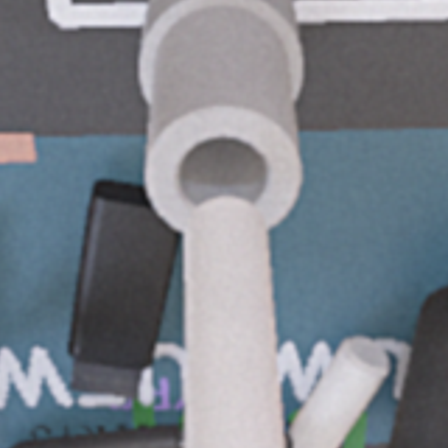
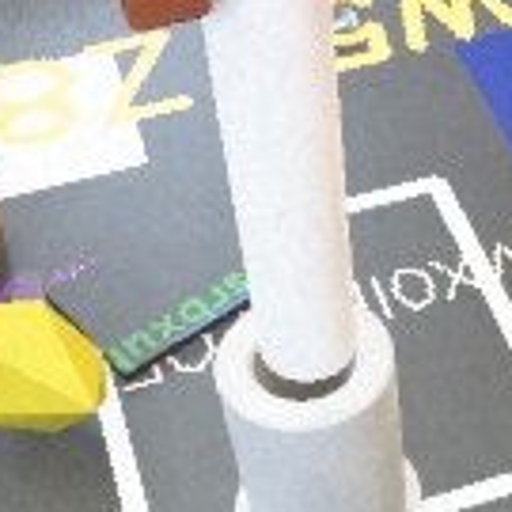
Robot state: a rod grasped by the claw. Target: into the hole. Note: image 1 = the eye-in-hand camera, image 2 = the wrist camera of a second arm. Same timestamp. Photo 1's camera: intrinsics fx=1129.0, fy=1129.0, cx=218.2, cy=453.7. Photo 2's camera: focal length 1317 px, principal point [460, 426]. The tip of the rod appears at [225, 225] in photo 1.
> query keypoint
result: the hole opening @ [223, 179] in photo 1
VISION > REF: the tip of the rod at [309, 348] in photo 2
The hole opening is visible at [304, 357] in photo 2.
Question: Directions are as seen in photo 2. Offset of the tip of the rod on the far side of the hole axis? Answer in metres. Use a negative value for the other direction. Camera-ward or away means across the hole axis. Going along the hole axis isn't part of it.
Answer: -0.0036

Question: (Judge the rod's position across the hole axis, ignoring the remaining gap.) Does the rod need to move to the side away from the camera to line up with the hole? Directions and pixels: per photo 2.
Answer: Yes

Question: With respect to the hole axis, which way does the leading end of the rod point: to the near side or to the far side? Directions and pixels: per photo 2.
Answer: far side

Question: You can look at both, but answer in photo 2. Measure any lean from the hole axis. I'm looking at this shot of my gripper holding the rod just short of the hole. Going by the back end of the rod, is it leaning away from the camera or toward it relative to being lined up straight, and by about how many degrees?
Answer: Toward the camera, 3°
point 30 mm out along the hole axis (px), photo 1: [226, 321]
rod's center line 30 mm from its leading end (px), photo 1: [232, 386]
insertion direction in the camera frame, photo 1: [-0.01, -0.72, 0.70]
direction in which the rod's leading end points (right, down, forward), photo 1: [-0.02, -0.75, 0.66]
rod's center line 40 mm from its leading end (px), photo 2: [272, 57]
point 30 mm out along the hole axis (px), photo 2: [270, 156]
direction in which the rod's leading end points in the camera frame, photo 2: [-0.02, 0.57, 0.82]
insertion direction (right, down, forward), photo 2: [0.02, 0.61, 0.80]
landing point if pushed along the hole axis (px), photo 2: [314, 379]
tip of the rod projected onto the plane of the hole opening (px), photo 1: [225, 202]
